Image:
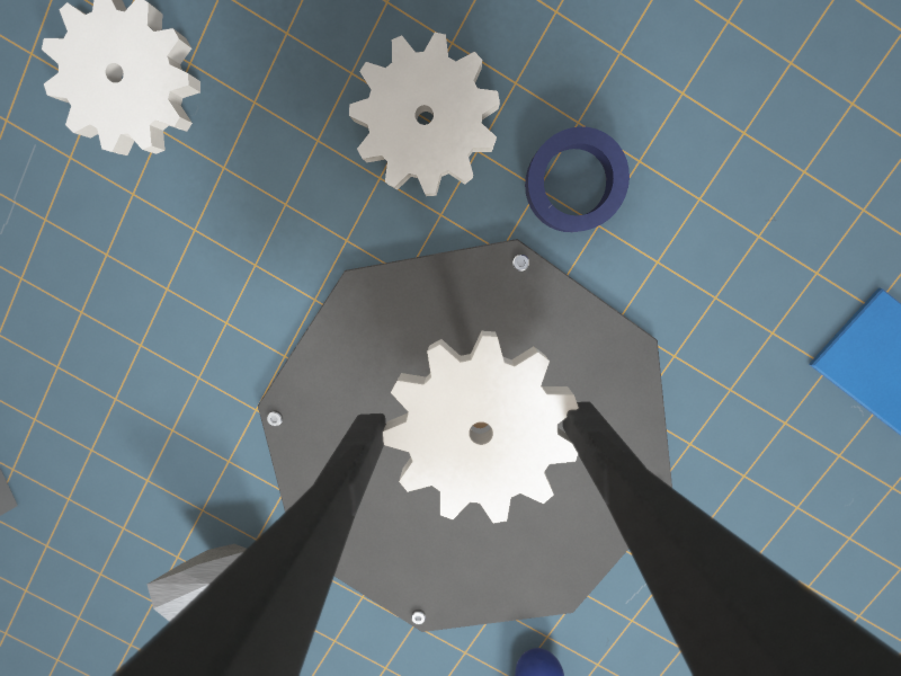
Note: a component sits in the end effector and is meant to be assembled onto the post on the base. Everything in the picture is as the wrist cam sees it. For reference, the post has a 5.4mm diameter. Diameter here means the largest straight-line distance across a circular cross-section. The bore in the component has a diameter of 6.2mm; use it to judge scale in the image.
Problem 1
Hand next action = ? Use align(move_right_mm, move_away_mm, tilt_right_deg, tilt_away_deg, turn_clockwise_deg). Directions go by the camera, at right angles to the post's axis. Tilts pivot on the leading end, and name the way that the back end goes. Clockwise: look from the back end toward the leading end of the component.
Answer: align(0.1, -0.2, 0, 0, 0)
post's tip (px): (480, 420)
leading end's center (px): (480, 422)
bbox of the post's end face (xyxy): [474, 414, 485, 426]
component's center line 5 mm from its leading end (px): (480, 429)
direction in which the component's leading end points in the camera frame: [0.04, -0.19, 0.98]
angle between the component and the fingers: 0.3°
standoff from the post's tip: 1.5 mm
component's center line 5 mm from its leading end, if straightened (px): (480, 429)
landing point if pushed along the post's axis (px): (479, 420)
